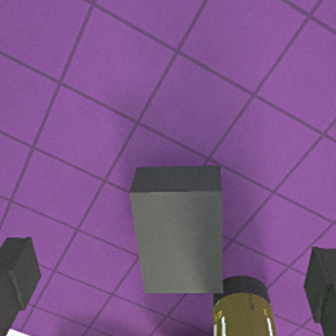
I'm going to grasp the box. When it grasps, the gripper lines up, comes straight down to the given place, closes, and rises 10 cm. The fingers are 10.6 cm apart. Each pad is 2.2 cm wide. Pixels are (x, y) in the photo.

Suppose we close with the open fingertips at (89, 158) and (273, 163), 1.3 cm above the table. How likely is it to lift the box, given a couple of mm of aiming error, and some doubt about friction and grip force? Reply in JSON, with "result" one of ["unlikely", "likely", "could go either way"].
{"result": "unlikely"}
